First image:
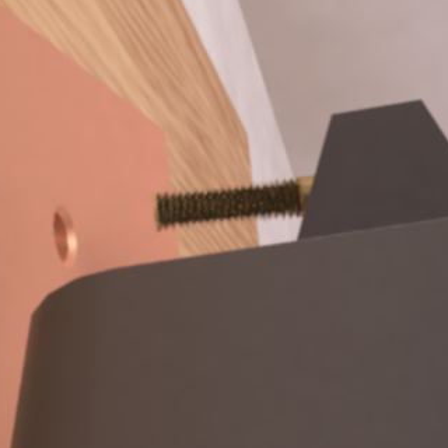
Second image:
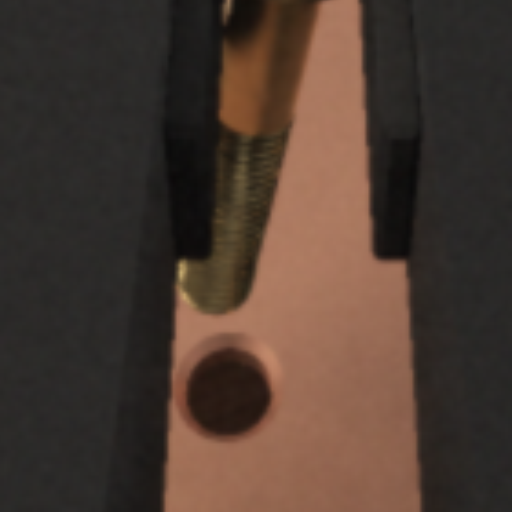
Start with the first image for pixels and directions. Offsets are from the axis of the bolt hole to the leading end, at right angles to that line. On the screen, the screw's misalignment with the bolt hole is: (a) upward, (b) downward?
(a) upward
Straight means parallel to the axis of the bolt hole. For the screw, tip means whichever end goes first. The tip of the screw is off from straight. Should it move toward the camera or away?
away
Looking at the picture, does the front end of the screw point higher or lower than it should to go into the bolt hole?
higher
